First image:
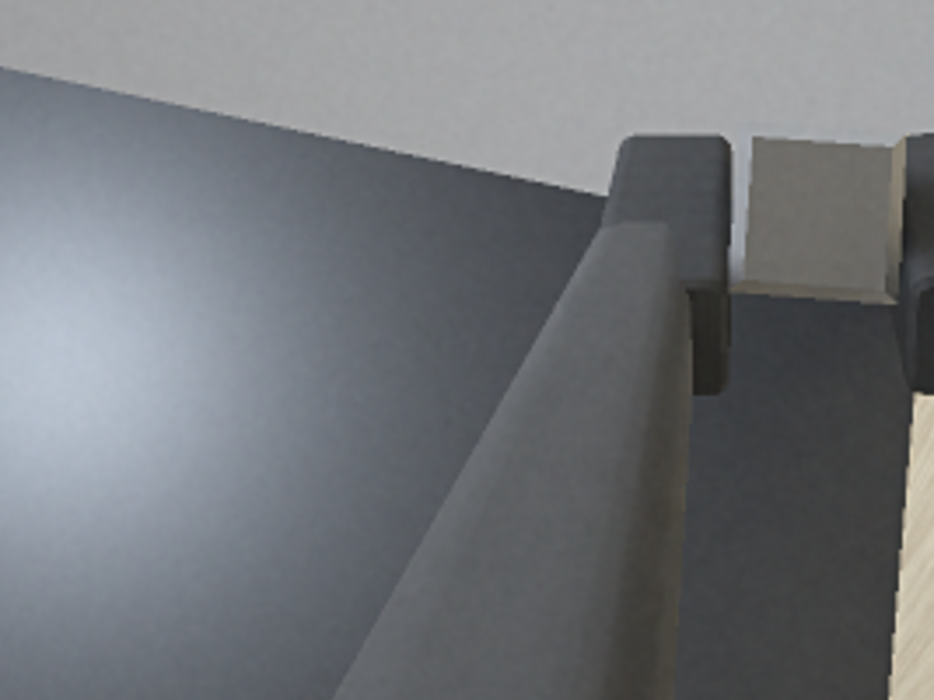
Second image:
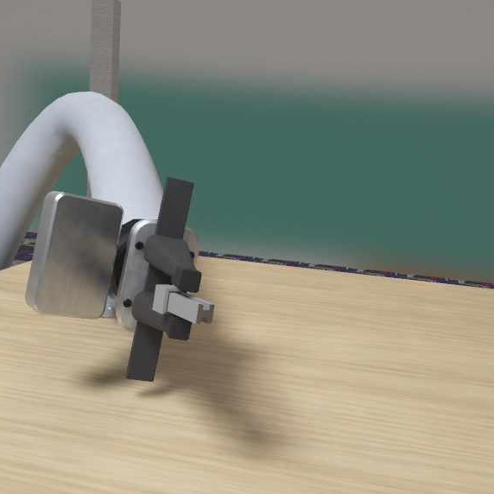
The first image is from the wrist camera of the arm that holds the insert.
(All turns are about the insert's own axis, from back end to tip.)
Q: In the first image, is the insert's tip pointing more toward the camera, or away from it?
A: Away
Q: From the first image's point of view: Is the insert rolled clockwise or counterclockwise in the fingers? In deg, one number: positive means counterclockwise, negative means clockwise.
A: -4
